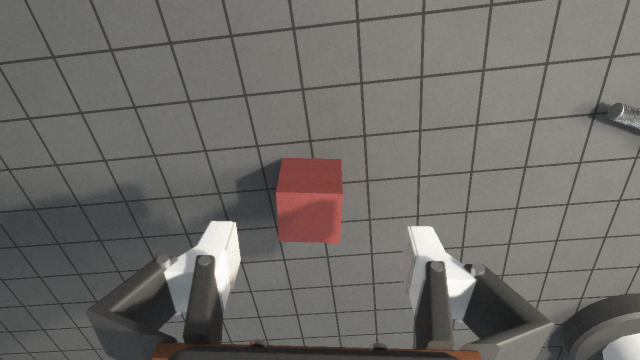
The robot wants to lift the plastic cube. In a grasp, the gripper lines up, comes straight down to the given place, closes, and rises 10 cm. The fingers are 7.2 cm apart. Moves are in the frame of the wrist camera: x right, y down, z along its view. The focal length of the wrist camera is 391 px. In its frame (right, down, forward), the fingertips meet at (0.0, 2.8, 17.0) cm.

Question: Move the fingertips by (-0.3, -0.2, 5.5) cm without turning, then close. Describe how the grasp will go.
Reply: The fingers miss it, and close on air.

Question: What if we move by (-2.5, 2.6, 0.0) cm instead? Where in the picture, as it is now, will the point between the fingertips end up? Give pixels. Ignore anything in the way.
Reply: (264, 302)

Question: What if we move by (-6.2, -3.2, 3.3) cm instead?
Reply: (201, 171)
